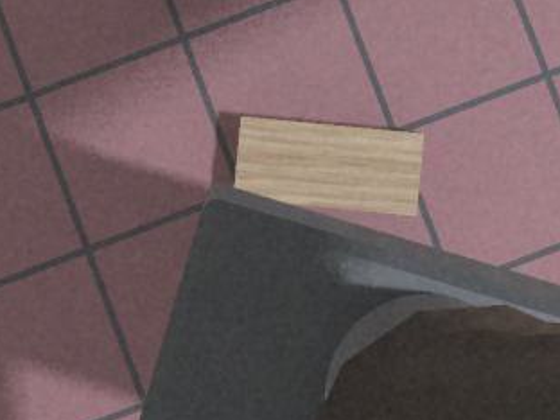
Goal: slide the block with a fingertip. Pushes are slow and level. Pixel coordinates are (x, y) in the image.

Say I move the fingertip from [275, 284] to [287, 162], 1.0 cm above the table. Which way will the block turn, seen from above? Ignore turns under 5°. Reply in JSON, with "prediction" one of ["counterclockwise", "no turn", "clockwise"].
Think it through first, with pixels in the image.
In the image, it goes mostly up.
The center of mass is at [327, 164].
The push's line passes left of the center of mass.
Pushing up, left of the center of mass, turns it clockwise.
Answer: {"prediction": "clockwise"}
